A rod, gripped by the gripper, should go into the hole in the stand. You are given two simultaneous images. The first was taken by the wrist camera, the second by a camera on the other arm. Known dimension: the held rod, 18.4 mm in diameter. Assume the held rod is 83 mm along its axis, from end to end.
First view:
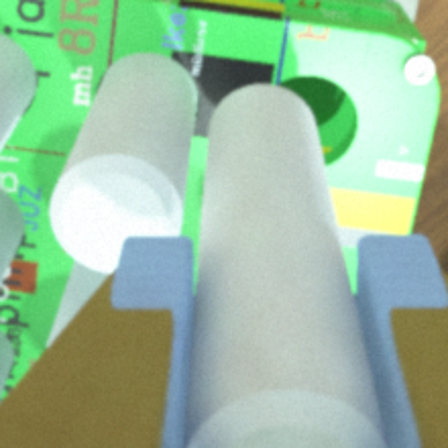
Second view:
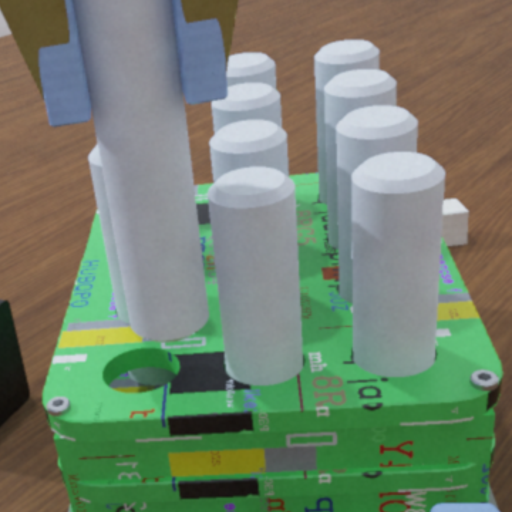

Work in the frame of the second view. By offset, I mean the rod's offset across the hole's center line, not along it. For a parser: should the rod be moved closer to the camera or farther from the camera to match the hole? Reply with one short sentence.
It should be moved farther from the camera.

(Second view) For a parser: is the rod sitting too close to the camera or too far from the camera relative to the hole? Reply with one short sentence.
It is too close to the camera.

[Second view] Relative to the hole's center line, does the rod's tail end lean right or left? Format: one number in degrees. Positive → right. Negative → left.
-0.2

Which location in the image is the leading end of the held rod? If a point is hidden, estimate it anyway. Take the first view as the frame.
(262, 131)

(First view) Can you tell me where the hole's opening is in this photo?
(307, 123)

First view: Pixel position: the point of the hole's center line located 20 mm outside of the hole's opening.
(315, 168)

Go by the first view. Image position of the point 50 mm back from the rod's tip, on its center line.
(272, 286)

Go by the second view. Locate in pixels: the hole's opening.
(140, 369)

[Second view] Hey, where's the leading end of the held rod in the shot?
(170, 325)

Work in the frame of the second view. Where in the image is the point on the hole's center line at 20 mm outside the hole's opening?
(128, 300)

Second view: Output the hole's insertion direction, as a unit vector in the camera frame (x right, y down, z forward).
[0.15, 0.83, 0.54]

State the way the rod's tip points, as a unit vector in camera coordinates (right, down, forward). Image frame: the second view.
[0.15, 0.82, 0.55]

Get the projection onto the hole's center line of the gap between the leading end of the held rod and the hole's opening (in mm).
14 mm

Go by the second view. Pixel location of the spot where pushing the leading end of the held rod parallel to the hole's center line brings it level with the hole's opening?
(177, 374)

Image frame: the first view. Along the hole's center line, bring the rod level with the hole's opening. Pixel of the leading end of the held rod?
(260, 102)

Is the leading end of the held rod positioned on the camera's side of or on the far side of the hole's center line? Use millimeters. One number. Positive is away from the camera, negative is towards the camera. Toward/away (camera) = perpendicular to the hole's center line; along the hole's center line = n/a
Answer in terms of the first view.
-5

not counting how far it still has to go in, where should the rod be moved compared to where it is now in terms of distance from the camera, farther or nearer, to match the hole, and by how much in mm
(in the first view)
farther, 5 mm

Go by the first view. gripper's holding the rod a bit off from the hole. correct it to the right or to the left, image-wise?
to the right

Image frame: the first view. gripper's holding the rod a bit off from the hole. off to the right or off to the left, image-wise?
to the left
